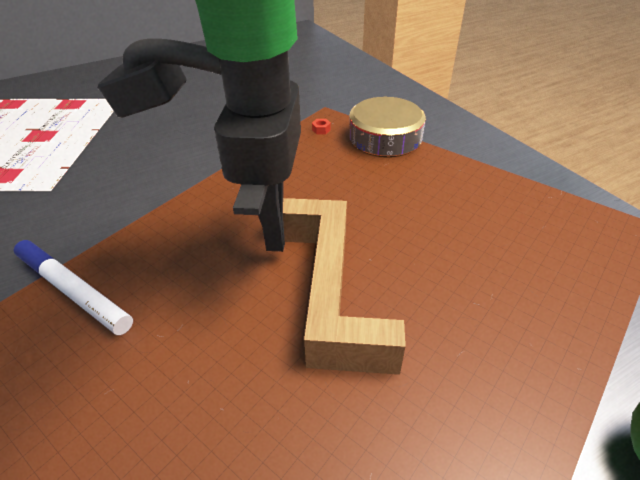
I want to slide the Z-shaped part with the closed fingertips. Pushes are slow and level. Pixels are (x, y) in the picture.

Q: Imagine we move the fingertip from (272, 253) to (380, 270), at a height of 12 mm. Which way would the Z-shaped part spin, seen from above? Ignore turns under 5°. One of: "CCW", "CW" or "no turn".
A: CW
